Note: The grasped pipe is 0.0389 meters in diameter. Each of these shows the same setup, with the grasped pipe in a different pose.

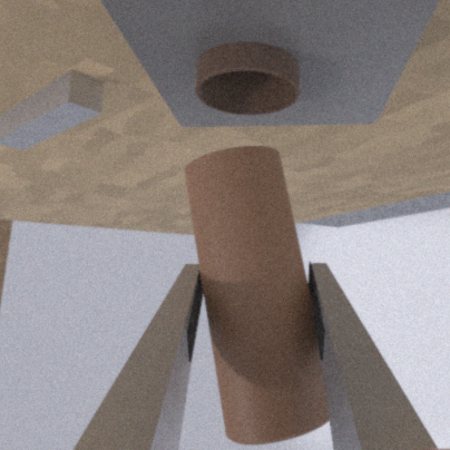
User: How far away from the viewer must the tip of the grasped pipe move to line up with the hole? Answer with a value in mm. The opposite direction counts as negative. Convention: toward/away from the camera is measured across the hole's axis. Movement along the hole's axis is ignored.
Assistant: -4

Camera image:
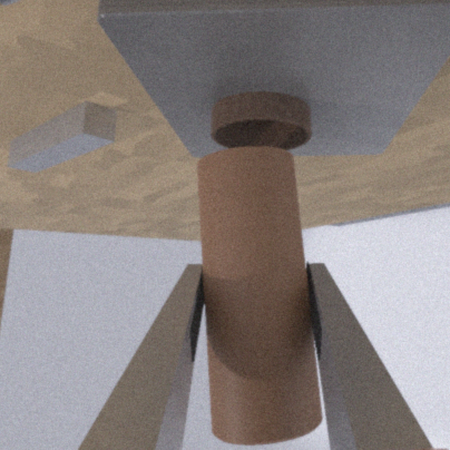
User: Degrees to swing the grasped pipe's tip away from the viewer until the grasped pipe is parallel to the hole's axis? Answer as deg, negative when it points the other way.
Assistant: 0
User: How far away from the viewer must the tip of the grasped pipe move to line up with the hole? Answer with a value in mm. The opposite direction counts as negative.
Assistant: 8

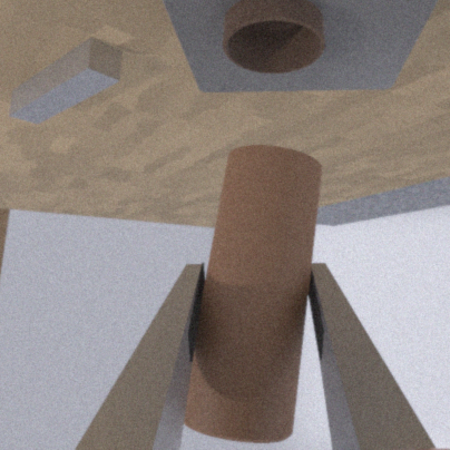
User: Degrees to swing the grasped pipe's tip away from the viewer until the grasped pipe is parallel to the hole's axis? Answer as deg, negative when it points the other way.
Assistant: -3
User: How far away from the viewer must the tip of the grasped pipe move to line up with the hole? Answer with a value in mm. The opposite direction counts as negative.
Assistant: -7

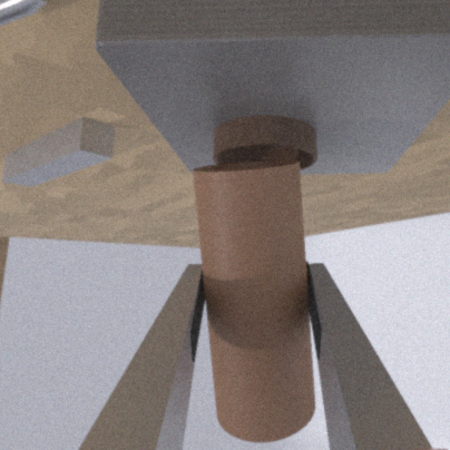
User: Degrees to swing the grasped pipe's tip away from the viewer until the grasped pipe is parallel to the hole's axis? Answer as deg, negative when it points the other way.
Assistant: 22
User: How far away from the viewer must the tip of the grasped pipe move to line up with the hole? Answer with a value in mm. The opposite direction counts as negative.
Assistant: 19

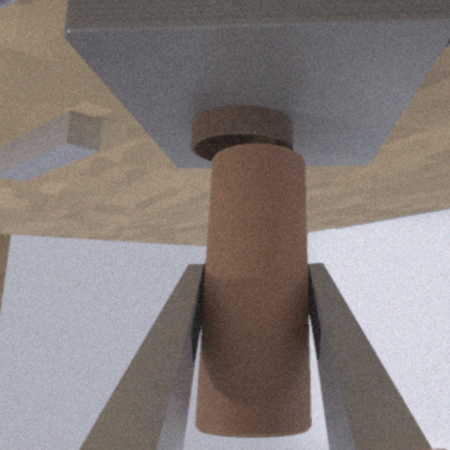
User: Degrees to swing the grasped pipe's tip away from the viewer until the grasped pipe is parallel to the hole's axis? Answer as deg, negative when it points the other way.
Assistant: -8
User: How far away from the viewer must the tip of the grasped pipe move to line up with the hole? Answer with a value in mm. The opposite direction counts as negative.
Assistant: 0

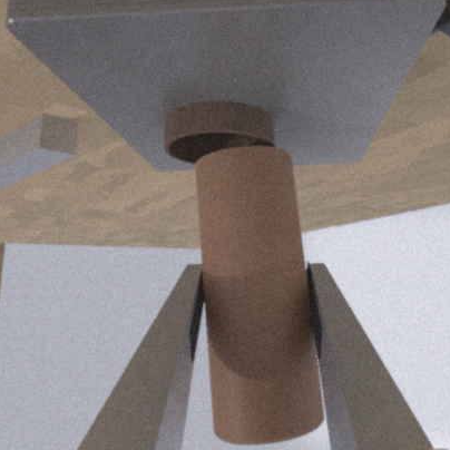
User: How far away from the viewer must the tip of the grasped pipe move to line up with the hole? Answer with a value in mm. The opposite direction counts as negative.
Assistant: -6
